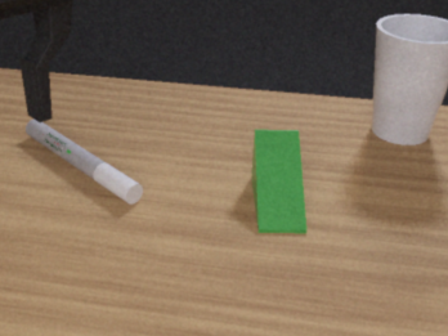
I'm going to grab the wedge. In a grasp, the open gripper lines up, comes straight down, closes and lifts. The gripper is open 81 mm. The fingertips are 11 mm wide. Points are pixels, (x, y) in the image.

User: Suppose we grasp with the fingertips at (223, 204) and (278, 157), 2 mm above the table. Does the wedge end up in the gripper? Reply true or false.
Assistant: false
